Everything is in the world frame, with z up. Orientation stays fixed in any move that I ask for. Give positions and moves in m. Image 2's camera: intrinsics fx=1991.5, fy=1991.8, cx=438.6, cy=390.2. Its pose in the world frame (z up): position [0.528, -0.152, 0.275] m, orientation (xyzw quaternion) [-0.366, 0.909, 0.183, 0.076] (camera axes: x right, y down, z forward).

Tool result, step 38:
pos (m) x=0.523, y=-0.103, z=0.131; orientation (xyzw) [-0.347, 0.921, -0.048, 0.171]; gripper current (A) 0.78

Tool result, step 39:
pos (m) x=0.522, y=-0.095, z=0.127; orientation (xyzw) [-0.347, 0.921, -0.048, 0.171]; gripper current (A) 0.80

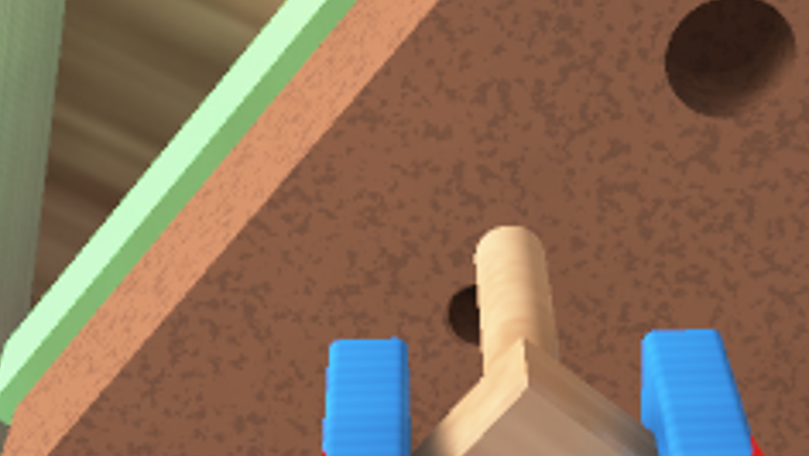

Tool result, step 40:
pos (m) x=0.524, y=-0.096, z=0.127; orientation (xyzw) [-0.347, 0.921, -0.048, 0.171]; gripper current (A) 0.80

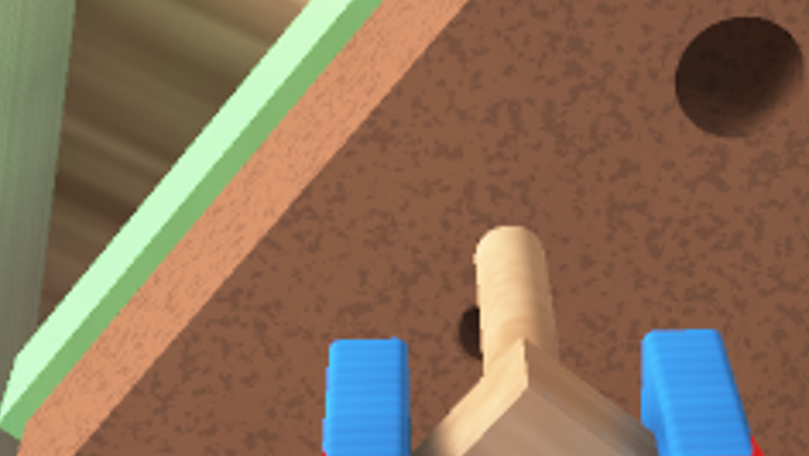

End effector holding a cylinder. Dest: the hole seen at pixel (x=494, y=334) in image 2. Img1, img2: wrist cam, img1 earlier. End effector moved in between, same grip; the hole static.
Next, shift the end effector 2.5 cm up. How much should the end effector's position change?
x=0.000, y=0.000, z=0.025
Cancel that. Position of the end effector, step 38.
x=0.523, y=-0.103, z=0.131
